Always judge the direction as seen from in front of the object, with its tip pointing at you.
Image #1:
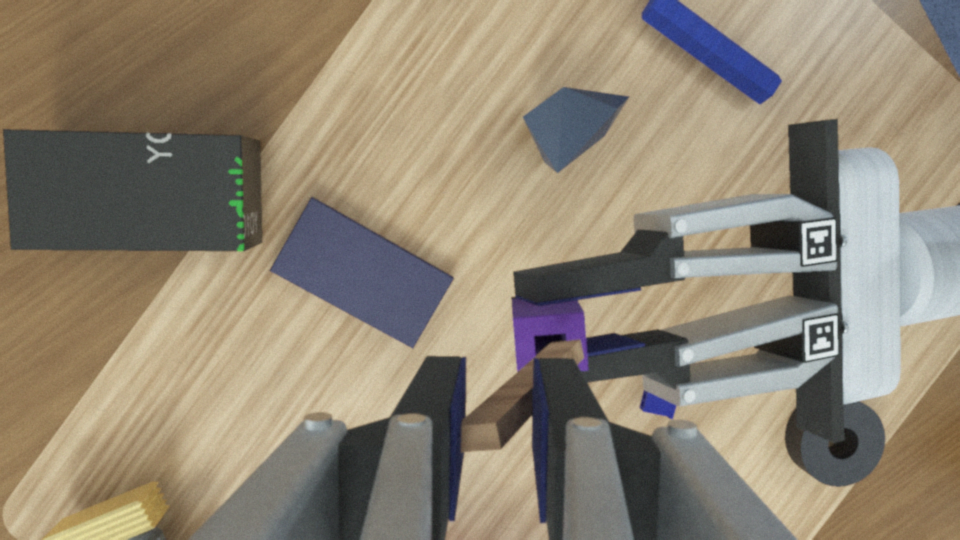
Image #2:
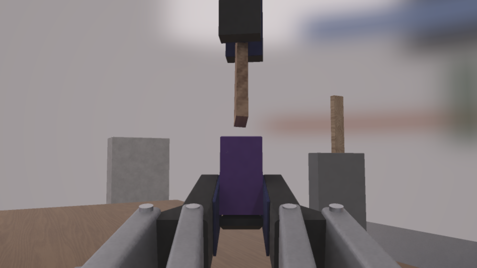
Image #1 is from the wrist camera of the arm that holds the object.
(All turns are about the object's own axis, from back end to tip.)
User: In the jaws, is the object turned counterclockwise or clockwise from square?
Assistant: clockwise
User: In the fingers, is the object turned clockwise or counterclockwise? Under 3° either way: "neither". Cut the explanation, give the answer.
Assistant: clockwise
